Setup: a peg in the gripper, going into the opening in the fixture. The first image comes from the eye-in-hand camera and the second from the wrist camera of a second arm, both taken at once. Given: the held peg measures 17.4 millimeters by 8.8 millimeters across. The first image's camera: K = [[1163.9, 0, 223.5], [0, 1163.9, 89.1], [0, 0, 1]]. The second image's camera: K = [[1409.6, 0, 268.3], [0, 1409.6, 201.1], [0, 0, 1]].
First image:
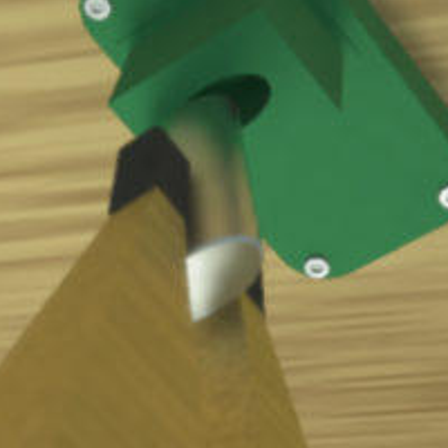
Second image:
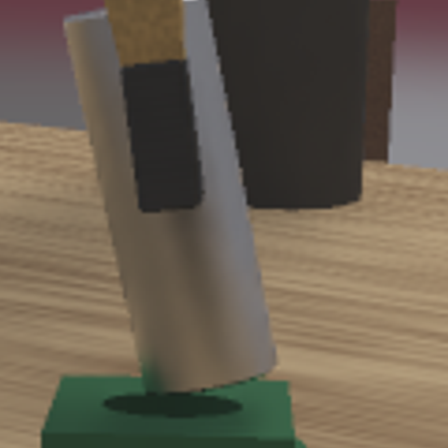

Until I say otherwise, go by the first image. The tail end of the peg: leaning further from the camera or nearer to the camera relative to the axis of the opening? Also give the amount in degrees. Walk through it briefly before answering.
Tip at (189, 130)
30 mm back along its center line: (196, 216)
If it were straight, that would be at (158, 243)
The difference has a component of 32.1 px nearer to the camera
At about 5.99 px/mm, that's 32.1 / 5.99 = 5.4 mm
Its tail end leans asin(5.4 / 30) = 10° that way, so its tip points further from the camera
So: nearer, 10°
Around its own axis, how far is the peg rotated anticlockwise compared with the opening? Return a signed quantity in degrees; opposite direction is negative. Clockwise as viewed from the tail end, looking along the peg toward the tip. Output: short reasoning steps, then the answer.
Across its tip, its midline runs from (149, 158) to (231, 102)
Matched to the opening, that would run from (149, 159) to (230, 101)
So it's rolled about 1° clockwise
So: -1
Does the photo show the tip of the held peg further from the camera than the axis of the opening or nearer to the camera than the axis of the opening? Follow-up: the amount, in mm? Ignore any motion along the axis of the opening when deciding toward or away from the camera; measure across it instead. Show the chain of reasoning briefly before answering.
The first image: tip at (189, 130), opening at (222, 108)
The second image: tip at (212, 379), opening at (172, 404)
Let g be the gap along the axis, d the offset away from the first image's camera, and s the offset to the right in the first image
s ≈ -4.2 mm
In the first image it looks 4.5 mm out along the axis: 0.51 g + 0.86 d + 0.02 s = 4.5
In the second image it looks 3.2 mm out along the axis: 0.94 g + 0.21 d + 0.26 s = 3.2
Solving: g = 3.9 mm, d = 3.0 mm
So: further, 3.0 mm
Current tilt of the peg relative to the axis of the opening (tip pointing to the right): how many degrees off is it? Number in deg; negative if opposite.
-8
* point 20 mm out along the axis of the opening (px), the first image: (206, 176)
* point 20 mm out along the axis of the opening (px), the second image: (176, 252)
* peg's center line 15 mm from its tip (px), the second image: (188, 267)
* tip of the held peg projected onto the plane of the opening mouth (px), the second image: (211, 409)
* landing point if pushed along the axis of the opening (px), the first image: (193, 118)
